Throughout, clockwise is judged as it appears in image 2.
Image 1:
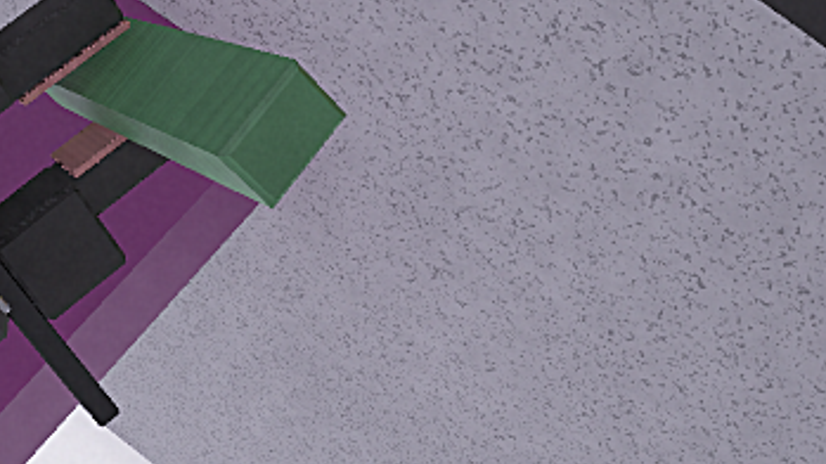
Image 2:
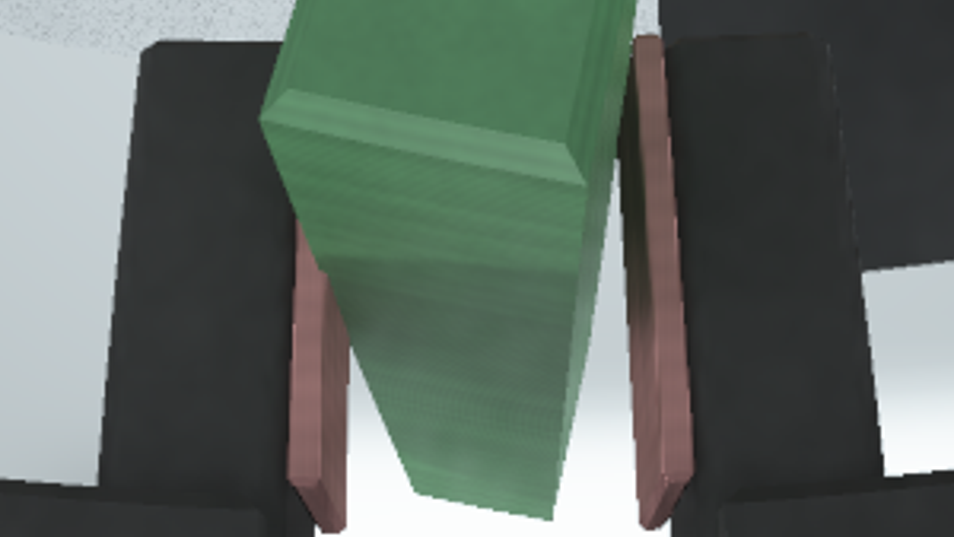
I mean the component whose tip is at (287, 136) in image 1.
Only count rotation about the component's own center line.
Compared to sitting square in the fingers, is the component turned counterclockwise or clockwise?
clockwise
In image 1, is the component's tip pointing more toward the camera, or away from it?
toward
